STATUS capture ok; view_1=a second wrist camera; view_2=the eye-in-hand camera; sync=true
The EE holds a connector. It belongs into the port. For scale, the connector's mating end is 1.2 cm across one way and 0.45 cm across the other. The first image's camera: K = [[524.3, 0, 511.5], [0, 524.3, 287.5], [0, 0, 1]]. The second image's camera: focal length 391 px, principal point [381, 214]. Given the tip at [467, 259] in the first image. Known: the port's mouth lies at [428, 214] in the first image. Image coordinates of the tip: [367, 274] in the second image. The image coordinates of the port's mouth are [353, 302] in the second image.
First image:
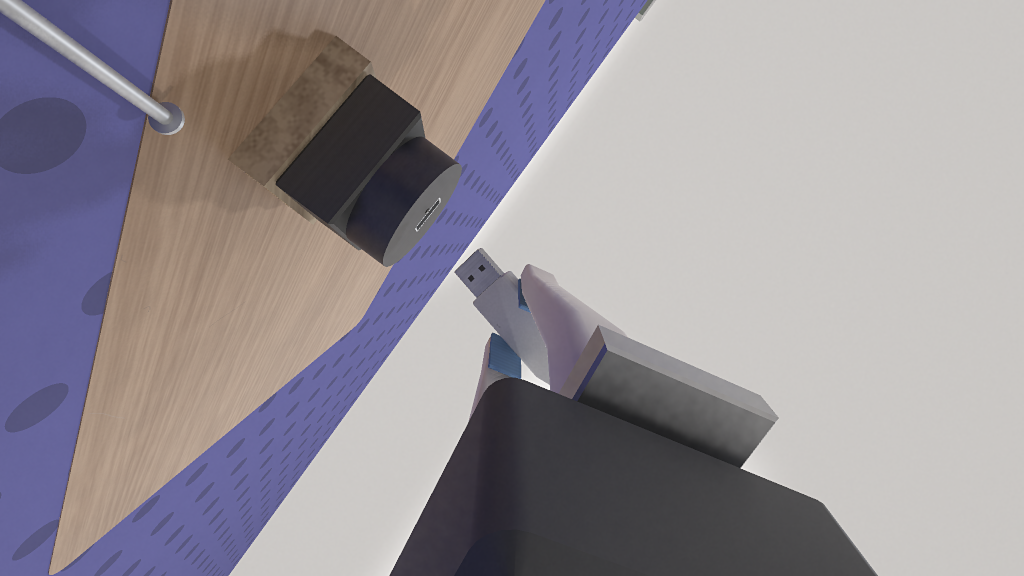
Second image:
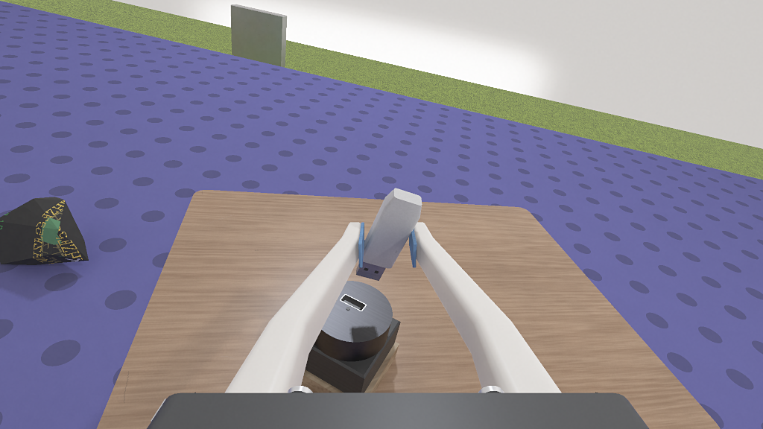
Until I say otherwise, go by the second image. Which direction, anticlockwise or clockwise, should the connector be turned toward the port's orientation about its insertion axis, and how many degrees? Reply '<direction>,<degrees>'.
clockwise,27
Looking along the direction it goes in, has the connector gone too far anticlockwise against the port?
Yes
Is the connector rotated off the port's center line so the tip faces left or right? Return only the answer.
left
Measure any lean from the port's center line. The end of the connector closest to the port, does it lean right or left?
It leans left.
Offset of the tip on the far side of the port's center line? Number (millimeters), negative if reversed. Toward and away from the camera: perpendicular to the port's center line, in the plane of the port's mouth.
+0.9
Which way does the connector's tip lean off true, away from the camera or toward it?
Away
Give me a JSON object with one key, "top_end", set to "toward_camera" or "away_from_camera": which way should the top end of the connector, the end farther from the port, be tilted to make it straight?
{"top_end": "away_from_camera"}
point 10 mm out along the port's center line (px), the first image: [452, 232]
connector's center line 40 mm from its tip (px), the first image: [545, 348]
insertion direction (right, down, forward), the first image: [-0.80, -0.60, 0.00]
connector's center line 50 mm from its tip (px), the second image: [407, 198]
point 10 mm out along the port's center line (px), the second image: [355, 288]
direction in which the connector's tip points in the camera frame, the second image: [-0.35, 0.73, 0.59]
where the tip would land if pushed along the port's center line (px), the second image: [361, 302]
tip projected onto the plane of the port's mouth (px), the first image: [421, 225]
